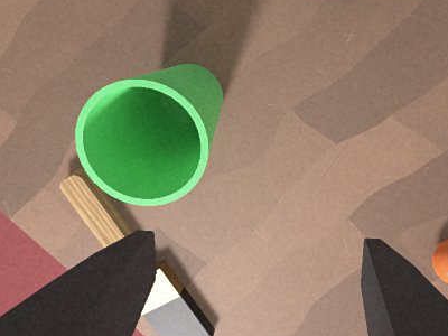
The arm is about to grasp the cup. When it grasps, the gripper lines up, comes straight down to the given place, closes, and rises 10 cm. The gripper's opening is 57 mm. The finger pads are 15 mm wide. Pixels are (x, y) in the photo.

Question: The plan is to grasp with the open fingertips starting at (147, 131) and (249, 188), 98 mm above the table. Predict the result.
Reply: It's held firmly, and lifts cleanly.
